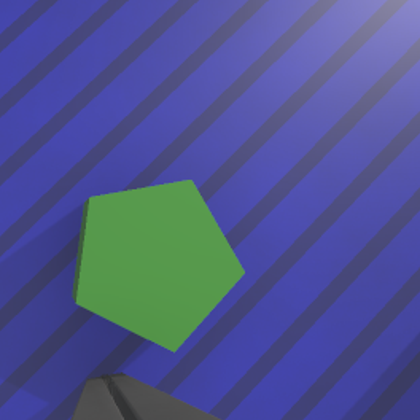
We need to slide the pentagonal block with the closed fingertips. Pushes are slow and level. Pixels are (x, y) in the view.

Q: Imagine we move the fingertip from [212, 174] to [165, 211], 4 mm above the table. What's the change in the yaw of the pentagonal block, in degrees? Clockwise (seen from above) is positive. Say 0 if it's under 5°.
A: -12
